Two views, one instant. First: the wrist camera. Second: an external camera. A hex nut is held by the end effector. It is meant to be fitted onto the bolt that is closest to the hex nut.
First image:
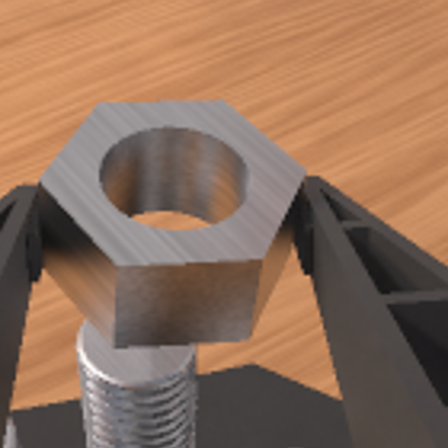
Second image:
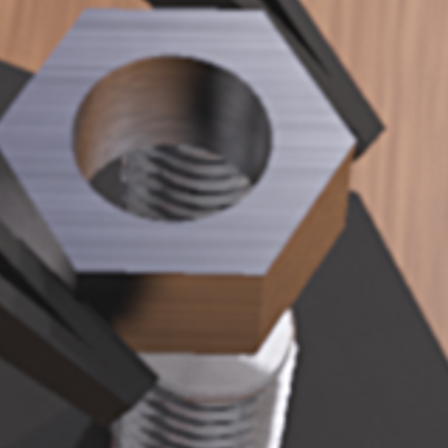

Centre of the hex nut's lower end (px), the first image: (167, 260)
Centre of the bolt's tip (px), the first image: (136, 337)
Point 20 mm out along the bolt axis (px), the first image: (133, 254)
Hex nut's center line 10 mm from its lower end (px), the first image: (171, 212)
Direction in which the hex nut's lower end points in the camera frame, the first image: [-0.08, 0.83, 0.55]
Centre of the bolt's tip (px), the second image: (209, 326)
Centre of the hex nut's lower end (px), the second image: (168, 224)
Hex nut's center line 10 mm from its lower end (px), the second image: (170, 174)
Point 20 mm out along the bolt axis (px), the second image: (221, 225)
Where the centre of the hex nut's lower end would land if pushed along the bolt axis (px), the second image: (157, 337)
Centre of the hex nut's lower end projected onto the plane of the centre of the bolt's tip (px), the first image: (167, 354)
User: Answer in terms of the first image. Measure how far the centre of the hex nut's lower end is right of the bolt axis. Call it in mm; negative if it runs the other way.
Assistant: +4.9
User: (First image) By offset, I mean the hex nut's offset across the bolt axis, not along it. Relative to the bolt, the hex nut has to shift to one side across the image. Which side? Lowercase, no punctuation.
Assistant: left
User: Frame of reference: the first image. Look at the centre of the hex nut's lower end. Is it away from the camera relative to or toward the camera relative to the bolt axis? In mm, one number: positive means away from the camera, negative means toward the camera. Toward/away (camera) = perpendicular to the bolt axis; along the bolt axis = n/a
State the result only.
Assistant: -3.7
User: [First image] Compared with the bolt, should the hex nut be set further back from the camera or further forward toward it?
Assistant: Further back
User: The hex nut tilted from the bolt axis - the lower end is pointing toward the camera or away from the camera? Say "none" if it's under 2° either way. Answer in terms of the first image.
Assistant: none
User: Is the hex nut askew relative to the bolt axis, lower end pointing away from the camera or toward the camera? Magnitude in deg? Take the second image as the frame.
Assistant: Away, 3°
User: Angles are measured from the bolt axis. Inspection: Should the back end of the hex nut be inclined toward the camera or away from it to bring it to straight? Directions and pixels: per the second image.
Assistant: The back end should be inclined 3° away from the camera.
